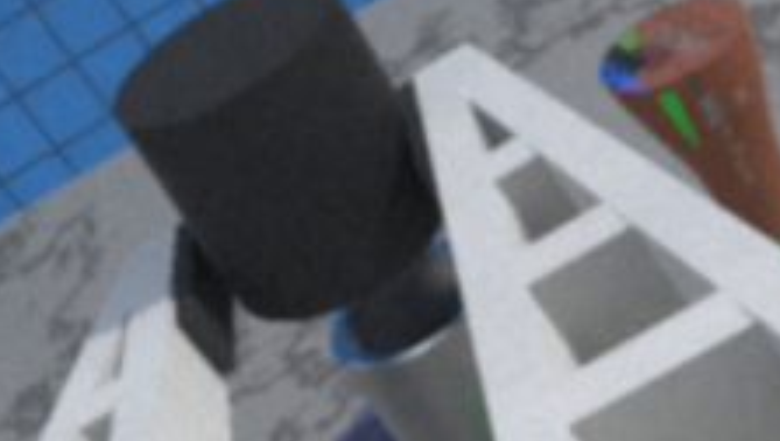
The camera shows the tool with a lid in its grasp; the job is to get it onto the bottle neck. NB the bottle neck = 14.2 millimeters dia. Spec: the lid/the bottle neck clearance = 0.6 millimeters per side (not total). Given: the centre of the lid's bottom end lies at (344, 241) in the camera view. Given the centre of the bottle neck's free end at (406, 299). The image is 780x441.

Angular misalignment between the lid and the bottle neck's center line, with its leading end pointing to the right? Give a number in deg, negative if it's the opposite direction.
-3

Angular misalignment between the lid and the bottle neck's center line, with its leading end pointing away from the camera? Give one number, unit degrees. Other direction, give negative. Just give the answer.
1

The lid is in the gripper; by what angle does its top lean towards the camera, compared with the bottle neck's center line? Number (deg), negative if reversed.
1

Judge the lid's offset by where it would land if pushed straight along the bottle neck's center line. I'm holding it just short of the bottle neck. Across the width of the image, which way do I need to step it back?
To the right.

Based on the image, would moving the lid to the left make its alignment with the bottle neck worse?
Yes
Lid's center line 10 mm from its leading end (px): (279, 138)
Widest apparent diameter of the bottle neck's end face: 184 px
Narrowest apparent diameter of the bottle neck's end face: 93 px
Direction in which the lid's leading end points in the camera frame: [0.50, 0.77, 0.39]
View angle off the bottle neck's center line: 60 degrees

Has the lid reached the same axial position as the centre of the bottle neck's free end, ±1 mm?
No
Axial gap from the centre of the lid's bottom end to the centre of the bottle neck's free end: 7.1 mm
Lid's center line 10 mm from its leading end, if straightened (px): (273, 141)
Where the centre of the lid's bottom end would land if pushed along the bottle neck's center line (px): (391, 308)
